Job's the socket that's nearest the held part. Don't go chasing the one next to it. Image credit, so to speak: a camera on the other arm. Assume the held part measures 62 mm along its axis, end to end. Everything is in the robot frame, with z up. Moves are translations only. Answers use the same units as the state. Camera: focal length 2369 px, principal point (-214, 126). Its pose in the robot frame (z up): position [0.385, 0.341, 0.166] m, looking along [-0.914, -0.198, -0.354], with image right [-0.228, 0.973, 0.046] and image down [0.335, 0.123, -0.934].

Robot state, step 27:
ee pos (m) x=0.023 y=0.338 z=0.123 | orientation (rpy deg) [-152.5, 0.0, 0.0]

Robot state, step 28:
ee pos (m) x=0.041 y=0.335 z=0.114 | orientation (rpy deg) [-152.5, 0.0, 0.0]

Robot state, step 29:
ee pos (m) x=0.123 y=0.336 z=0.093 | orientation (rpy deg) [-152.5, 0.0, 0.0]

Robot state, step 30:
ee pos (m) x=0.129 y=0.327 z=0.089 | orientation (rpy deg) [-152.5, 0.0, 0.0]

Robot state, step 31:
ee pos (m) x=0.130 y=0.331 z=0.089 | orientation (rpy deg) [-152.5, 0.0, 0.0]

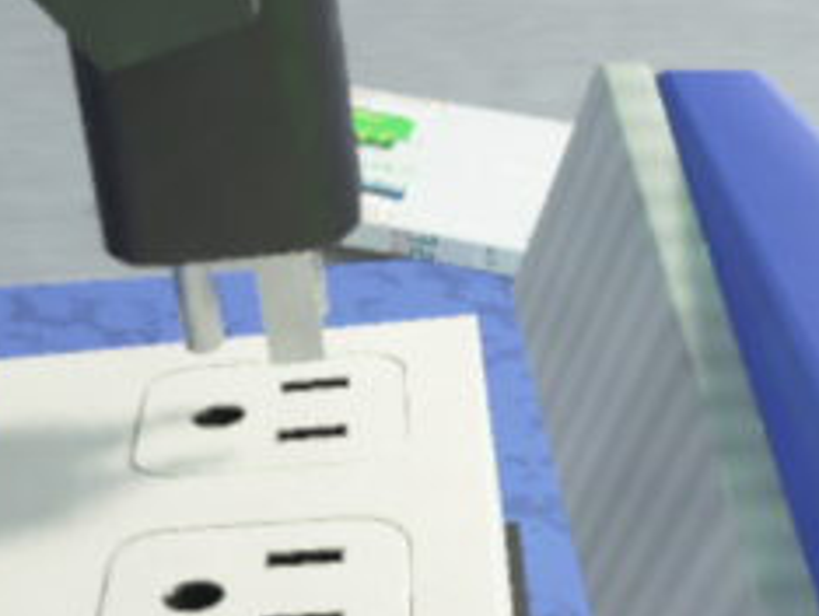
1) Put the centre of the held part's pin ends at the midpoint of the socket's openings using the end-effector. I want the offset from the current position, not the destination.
x=0.000 y=0.003 z=-0.009
